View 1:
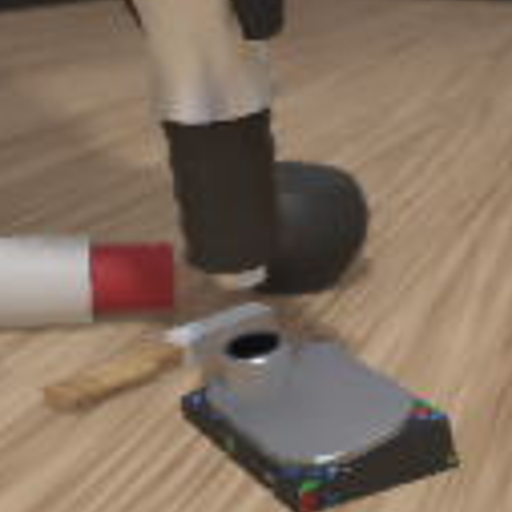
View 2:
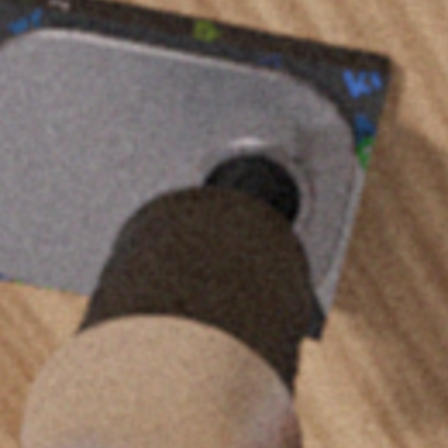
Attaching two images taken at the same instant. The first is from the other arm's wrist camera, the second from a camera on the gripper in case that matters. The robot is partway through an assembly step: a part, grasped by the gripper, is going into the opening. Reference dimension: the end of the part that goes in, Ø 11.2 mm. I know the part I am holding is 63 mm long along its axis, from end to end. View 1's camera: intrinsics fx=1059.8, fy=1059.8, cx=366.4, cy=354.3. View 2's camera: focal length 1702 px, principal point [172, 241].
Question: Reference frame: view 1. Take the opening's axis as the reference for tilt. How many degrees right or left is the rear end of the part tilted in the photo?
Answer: 3° right.
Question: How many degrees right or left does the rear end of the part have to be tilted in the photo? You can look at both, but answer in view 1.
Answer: 3° left.
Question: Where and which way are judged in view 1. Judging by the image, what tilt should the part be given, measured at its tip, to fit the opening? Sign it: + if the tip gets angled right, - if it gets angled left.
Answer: 3°
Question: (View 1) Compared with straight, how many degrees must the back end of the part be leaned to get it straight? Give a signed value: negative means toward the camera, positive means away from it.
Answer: +5°
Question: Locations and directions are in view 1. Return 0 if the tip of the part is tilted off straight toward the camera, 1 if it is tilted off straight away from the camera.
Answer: 1
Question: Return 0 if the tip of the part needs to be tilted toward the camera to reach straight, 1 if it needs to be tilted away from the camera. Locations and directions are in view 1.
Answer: 0
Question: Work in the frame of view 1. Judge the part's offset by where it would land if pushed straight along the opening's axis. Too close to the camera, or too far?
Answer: Too close.
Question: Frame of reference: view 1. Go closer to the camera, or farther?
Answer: Farther.
